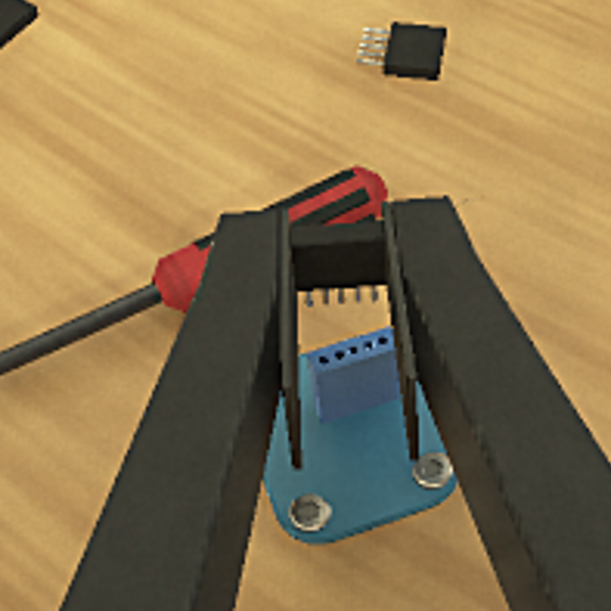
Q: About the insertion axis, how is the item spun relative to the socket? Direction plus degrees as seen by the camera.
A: CW 16°
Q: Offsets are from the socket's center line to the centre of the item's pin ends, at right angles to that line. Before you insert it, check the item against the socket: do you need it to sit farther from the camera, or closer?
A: Closer
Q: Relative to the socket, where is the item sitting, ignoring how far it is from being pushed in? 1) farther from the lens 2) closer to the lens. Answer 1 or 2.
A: 1
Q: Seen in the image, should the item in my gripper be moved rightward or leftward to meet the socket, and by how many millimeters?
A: Rightward, 1.3 mm
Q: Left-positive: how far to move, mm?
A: -1.3 mm
